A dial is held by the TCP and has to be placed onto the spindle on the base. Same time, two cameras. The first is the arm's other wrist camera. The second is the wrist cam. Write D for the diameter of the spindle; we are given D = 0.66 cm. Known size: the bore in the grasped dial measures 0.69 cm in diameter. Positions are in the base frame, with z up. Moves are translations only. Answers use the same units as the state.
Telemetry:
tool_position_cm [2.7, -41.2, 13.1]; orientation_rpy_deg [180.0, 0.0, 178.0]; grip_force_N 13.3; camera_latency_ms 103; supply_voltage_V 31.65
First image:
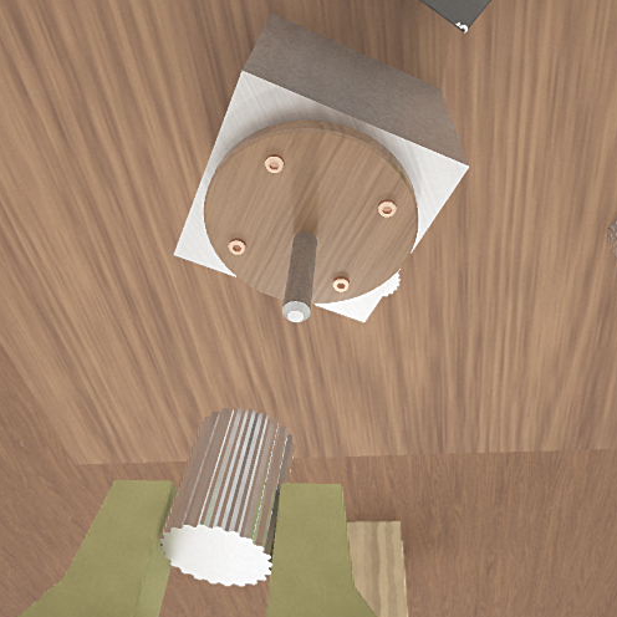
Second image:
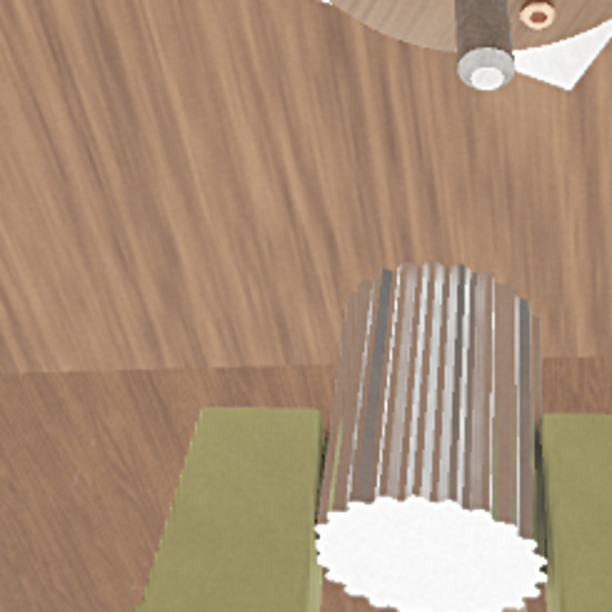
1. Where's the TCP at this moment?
[2.7, -41.2, 13.1]

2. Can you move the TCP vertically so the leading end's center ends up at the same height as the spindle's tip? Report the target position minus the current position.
[0.0, 0.0, -3.1]
